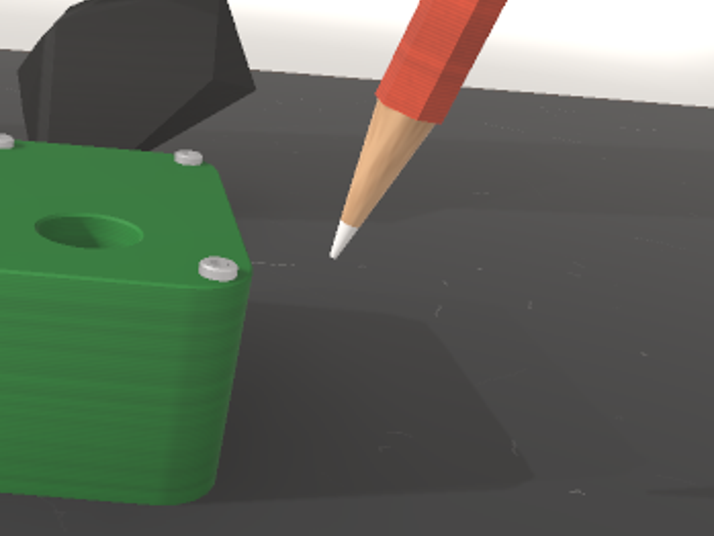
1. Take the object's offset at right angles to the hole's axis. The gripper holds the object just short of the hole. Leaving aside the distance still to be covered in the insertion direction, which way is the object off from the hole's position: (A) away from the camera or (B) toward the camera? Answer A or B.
B

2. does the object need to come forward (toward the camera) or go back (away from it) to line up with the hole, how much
back, 13.8 mm

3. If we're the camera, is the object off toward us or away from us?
toward us

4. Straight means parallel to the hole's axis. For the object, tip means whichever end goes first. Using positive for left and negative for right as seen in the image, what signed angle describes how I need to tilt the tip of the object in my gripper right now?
-13°

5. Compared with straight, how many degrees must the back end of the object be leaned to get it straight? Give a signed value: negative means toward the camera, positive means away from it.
+4°

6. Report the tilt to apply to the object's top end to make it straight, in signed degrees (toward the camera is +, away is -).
-4°

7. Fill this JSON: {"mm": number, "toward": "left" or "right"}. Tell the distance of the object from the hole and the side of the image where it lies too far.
{"mm": 33.6, "toward": "right"}

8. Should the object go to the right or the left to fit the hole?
It should go to the left.

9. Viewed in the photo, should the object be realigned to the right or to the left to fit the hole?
Left
